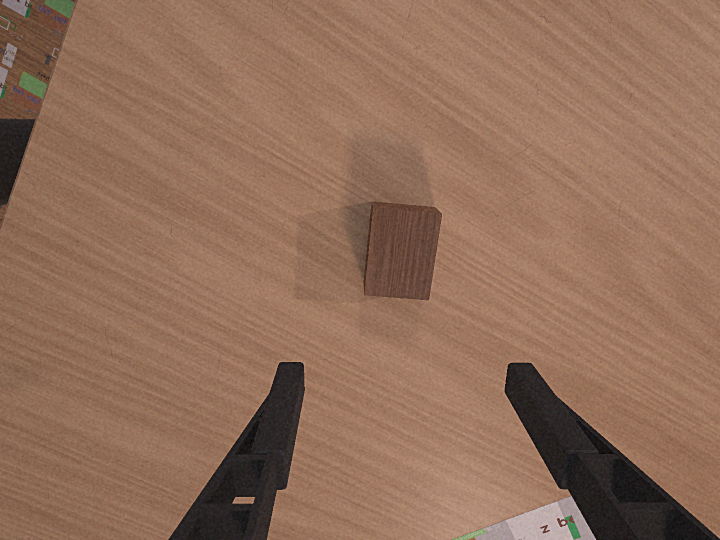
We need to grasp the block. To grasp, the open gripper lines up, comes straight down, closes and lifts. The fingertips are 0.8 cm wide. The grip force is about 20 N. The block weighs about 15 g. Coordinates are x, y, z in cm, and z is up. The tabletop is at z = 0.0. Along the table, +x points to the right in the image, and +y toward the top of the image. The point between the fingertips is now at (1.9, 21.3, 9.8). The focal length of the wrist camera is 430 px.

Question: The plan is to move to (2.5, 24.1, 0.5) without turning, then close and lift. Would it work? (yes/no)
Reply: yes

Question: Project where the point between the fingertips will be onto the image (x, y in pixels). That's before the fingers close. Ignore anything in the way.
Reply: (397, 222)

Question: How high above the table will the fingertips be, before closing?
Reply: 0.5 cm

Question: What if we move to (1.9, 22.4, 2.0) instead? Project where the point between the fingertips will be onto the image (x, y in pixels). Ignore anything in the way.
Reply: (387, 264)

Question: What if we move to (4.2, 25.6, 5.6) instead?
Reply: (458, 211)

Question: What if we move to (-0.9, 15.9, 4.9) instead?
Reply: (326, 422)
